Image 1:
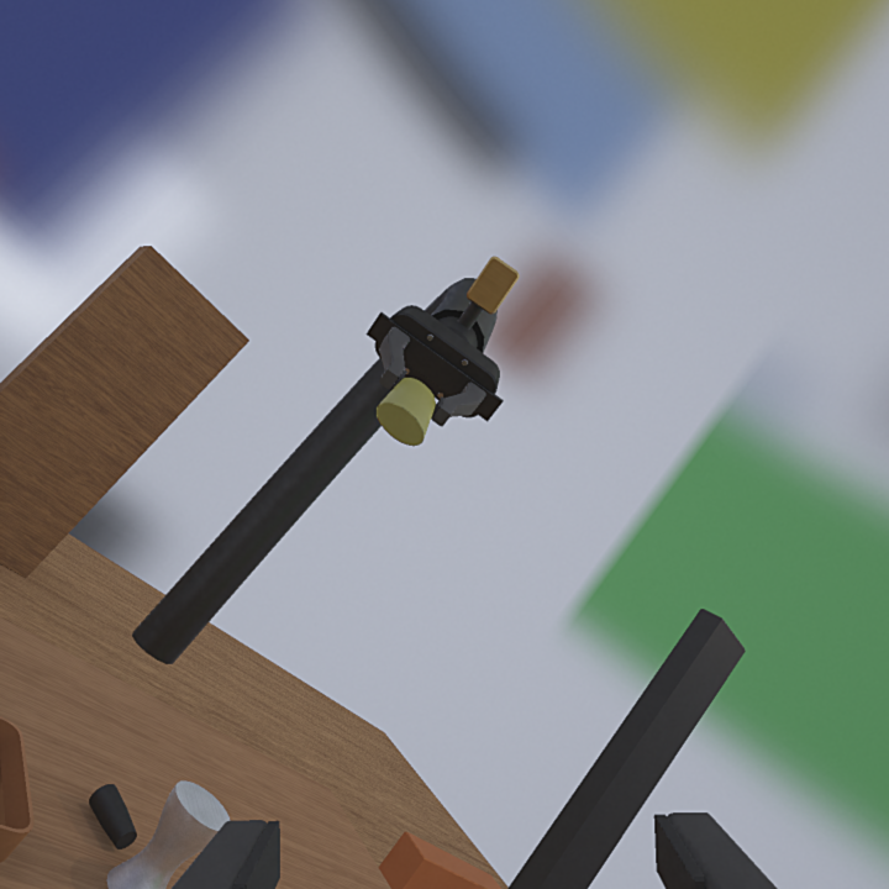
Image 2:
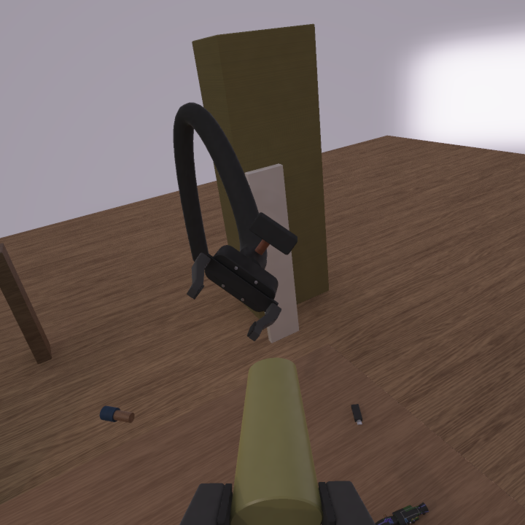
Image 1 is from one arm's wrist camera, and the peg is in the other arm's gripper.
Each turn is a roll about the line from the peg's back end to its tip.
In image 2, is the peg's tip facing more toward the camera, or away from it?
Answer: Away

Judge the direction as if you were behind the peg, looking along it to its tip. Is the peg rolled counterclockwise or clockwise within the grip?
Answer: Counterclockwise
